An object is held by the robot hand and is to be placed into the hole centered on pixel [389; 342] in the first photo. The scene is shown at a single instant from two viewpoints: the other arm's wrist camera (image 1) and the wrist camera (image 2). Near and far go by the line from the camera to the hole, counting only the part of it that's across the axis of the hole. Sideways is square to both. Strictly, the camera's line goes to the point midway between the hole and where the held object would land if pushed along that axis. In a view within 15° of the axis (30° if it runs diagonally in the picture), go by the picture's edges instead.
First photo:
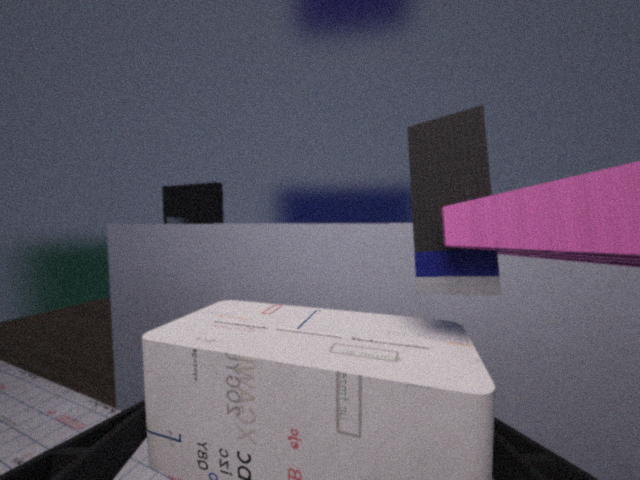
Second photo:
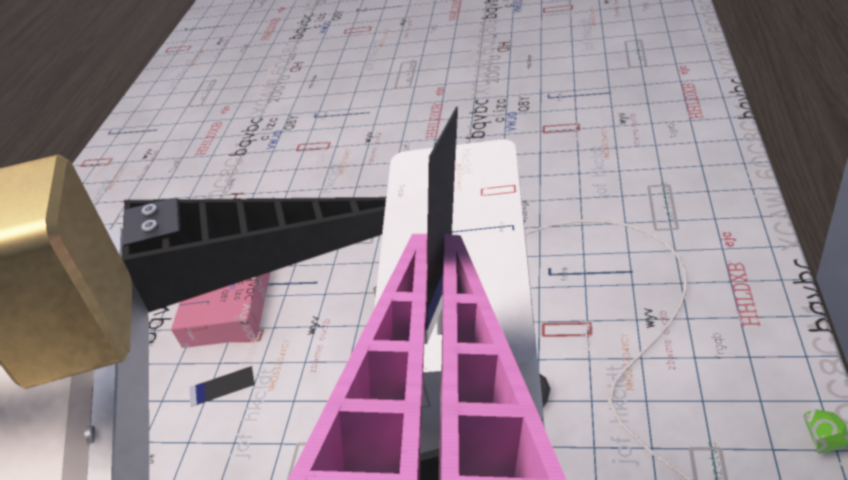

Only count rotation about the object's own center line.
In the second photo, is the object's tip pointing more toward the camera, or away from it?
away
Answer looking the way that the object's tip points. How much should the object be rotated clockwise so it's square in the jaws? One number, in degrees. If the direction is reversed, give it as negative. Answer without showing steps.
-15
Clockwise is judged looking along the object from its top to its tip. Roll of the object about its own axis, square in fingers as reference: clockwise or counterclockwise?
clockwise
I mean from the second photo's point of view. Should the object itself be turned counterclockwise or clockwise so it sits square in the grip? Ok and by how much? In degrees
counterclockwise, 15°
